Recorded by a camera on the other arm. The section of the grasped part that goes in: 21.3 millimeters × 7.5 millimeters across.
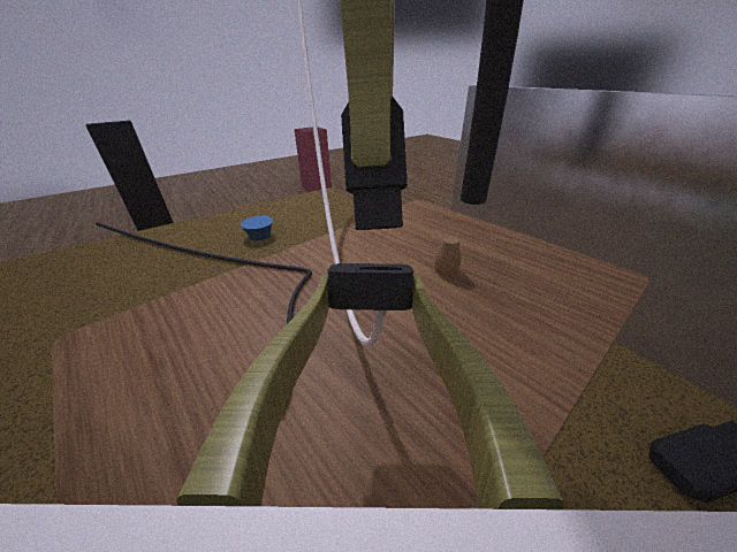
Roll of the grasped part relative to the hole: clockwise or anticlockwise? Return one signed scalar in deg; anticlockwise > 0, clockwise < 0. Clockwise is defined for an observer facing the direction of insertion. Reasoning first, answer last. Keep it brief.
Across its tip, its midline runs from (355, 229) to (402, 226)
Matched to the hole, that would run from (355, 230) to (402, 226)
So it's rolled about 1° anticlockwise
Answer: 1
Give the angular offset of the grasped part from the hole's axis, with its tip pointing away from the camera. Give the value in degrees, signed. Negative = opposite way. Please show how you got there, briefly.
If it were straight, the grasped part would be seen about 87° from end-on
It's seen about 96° from end-on
Its tail end leans 96 - 87 = 9° further from the camera, so its tip points nearer to the camera
Answer: -9
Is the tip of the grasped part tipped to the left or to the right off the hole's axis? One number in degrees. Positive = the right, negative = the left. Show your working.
Tip at (379, 228)
20 mm back along its center line: (376, 184)
If it were straight, that would be at (379, 183)
The difference has a component of 3.4 px to the left
At about 2.23 px/mm, that's 3.4 / 2.23 = 1.5 mm
Its tail end leans asin(1.5 / 20) = 4° that way, so its tip points to the right
Answer: 4
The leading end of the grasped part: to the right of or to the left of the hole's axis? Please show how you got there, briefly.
Tip at (379, 228), hole at (380, 268)
Gap along the axis ≈ 20.6 mm
Pushed straight in, it lands at (378, 272)
Its miss has a component of 2.3 px to the left
Scale that way ≈ 2.04 px/mm
Offset = 2.3 / 2.04 = 1.1 mm
Answer: Left
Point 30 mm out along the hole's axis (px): (381, 207)
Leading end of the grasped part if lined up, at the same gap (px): (381, 227)
